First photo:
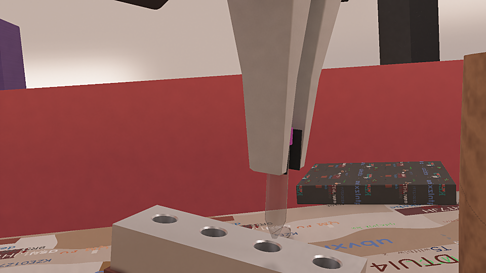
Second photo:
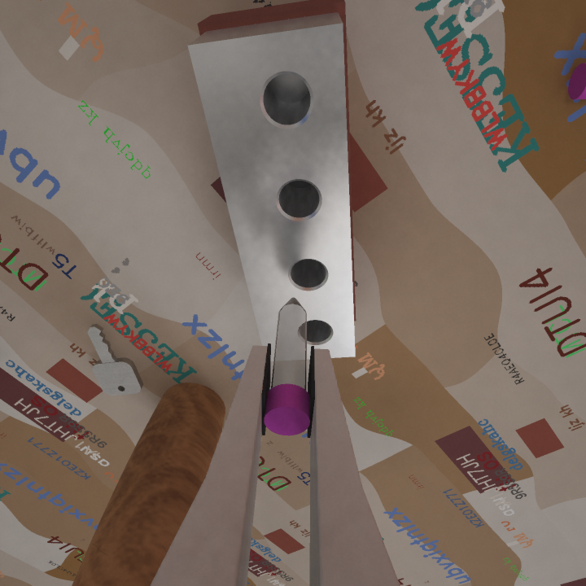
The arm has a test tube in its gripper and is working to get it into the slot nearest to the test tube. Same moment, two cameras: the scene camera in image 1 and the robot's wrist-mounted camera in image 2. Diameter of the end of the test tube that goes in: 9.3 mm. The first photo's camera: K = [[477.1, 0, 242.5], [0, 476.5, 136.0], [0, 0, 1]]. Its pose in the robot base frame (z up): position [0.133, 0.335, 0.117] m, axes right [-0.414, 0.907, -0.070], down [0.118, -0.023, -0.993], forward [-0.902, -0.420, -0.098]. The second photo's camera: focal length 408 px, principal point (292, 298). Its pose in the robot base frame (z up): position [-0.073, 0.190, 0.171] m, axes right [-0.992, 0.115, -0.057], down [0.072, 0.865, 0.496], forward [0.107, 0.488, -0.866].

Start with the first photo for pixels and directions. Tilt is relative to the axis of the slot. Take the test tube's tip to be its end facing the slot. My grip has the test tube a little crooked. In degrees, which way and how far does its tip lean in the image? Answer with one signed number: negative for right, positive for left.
-3.5°

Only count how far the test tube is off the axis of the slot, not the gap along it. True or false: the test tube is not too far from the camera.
True

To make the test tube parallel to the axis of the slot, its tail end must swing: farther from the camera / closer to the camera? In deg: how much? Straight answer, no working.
1.7° closer

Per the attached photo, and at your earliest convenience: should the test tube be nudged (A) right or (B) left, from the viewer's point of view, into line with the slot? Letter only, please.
B

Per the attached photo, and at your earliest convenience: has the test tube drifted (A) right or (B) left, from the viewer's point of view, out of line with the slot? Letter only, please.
A

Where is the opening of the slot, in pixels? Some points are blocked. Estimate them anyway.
(267, 245)

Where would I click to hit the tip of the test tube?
(274, 237)

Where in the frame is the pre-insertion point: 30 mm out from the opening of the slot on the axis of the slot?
(274, 183)

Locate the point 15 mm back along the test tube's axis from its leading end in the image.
(276, 205)

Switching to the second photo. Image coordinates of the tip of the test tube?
(293, 300)

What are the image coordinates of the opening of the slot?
(308, 275)

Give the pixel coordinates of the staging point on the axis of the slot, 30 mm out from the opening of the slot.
(307, 337)

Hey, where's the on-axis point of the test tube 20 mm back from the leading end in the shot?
(291, 339)

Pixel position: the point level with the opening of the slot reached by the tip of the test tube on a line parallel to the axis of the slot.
(294, 287)

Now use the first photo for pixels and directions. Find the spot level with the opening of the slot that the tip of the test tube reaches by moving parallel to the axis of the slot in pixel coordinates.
(272, 252)
